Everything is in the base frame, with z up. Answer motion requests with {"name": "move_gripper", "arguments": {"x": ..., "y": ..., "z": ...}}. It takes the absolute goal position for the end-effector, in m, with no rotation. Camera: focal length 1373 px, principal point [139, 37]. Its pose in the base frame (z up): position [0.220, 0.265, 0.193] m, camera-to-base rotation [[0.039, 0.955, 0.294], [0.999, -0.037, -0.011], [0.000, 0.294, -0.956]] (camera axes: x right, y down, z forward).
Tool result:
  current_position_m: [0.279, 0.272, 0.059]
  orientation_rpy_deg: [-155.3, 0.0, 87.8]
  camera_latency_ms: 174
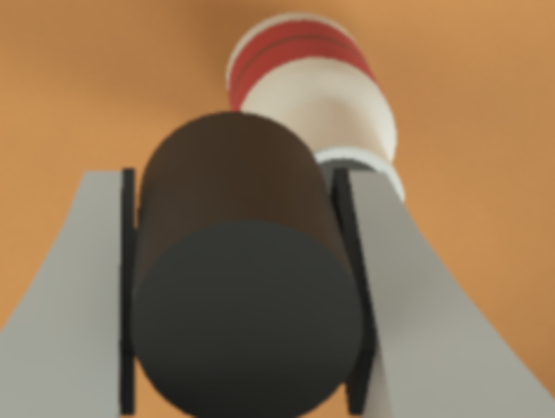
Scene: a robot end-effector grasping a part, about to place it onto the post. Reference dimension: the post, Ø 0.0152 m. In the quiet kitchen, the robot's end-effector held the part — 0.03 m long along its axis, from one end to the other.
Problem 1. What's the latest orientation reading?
[-155.3, 0.0, 87.8]
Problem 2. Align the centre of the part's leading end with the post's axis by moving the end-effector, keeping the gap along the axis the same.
{"name": "move_gripper", "arguments": {"x": 0.285, "y": 0.285, "z": 0.059}}
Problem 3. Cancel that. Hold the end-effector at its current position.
{"name": "move_gripper", "arguments": {"x": 0.279, "y": 0.272, "z": 0.059}}
